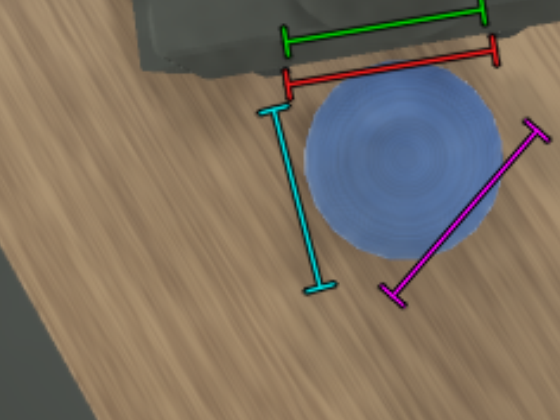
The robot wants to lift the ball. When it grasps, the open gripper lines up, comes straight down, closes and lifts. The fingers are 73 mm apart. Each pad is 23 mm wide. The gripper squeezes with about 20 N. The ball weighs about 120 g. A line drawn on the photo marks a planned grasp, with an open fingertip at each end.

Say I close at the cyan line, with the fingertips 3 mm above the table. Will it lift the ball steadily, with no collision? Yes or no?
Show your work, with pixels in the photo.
Open fingertips: [273, 109] and [320, 287]
Way in: clear.
The fingers overlap it by 47 mm from their tips.
They only catch its edge, so the first finger pushes it aside.
Answer: No
